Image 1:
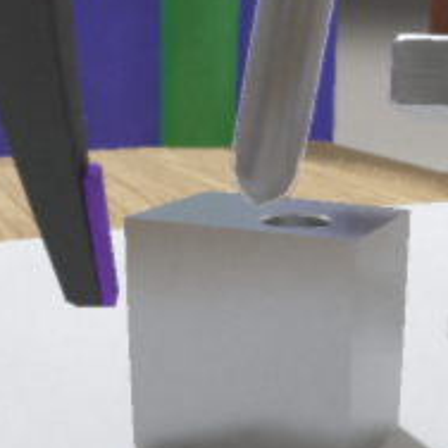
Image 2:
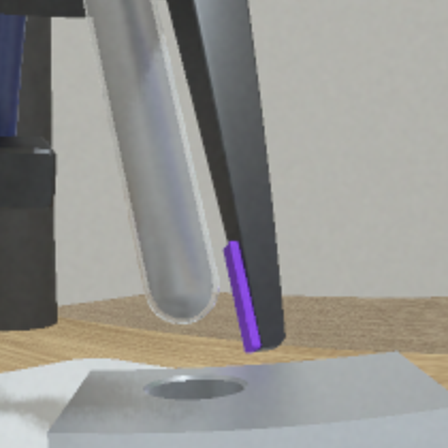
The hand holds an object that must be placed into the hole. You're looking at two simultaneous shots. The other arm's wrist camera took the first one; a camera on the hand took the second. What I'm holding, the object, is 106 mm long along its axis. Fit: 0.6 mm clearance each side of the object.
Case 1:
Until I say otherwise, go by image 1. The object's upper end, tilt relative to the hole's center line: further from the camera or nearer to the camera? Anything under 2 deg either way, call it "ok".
Nearer
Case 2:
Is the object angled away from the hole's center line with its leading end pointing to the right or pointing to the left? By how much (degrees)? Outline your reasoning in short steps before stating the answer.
Leading end at (259, 203)
30 mm back along its center line: (289, 35)
If it were straight, that would be at (261, 32)
The difference has a component of 27.7 px to the right
At about 5.89 px/mm, that's 27.7 / 5.89 = 4.7 mm
Its upper end leans asin(4.7 / 30) = 9° that way, so its leading end points to the left
So: 9 deg left
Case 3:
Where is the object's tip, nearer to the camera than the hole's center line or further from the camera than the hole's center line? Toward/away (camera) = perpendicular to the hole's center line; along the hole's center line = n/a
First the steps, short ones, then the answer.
Image 1: leading end at (259, 203), hole at (296, 219)
Image 2: leading end at (189, 322), hole at (195, 386)
Let g be the gap along the axis, d the offset away from image 1's camera, and s the offset to the right in image 1
s ≈ -7.0 mm
In image 1 it looks 2.8 mm out along the axis: 0.98 g + 0.2 d = 2.8
In image 2 it looks 11.1 mm out along the axis: 0.97 g - 0.23 d - 0.1 s = 11.1
Solving: g = 6.5 mm, d = -17.8 mm
So: Nearer
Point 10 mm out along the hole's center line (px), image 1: (297, 169)
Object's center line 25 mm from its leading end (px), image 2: (158, 179)
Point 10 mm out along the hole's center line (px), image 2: (193, 320)
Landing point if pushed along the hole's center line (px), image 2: (190, 359)
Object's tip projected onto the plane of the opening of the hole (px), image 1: (258, 239)
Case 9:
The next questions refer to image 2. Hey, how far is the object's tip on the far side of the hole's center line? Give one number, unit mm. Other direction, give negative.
19.6
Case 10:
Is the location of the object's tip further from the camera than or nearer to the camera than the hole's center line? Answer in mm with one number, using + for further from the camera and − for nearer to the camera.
19.6
